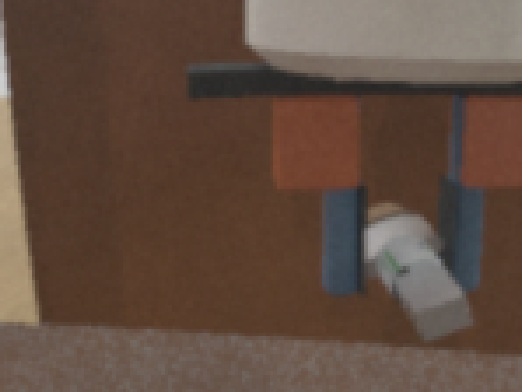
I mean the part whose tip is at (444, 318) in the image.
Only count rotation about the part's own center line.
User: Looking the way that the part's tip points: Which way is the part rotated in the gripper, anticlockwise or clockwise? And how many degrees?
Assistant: Clockwise, 20°

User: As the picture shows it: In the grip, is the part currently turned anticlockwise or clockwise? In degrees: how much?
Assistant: Anticlockwise, 20°

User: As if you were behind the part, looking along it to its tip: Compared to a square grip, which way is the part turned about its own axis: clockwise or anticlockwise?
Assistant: Clockwise

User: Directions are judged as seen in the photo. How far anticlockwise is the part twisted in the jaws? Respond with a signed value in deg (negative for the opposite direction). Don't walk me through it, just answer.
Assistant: 20
